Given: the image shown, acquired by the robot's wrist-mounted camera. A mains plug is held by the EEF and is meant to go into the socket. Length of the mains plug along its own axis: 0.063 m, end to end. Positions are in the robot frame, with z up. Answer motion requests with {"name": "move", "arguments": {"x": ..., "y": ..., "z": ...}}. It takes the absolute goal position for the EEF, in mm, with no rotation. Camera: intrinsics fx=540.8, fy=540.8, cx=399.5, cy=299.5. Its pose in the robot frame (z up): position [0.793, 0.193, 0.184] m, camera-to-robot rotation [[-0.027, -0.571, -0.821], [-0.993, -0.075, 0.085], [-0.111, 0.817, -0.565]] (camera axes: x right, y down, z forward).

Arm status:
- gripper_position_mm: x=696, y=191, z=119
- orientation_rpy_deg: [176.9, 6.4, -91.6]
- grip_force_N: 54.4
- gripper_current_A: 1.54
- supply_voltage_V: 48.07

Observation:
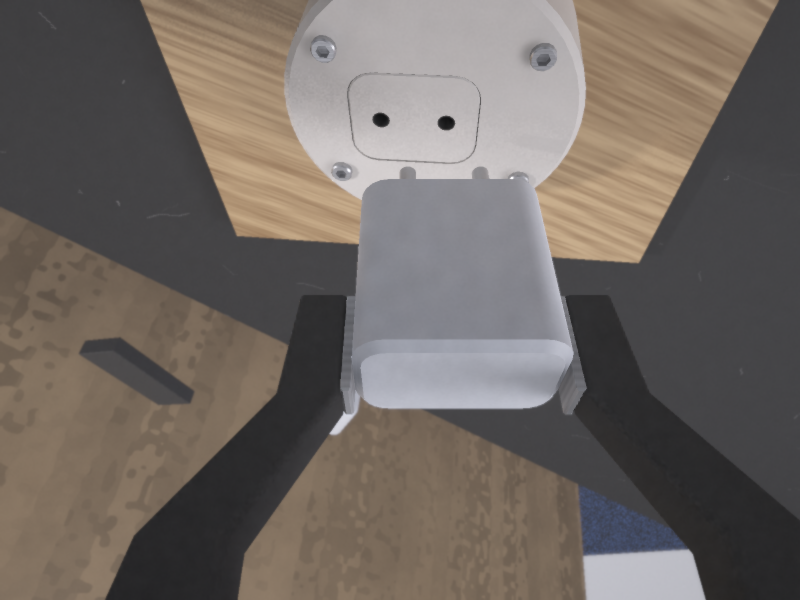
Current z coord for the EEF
119 mm
